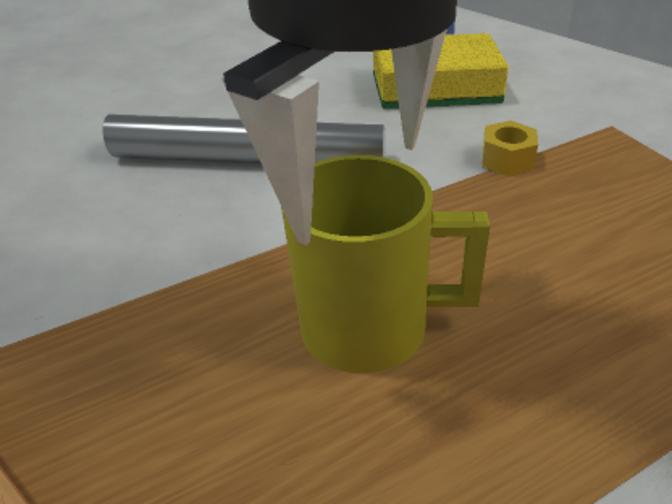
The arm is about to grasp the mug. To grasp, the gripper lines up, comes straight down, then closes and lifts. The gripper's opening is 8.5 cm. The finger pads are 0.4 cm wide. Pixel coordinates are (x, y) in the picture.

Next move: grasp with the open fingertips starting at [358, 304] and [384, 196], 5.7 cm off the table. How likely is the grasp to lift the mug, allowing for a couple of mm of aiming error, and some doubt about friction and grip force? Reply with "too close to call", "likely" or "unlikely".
likely
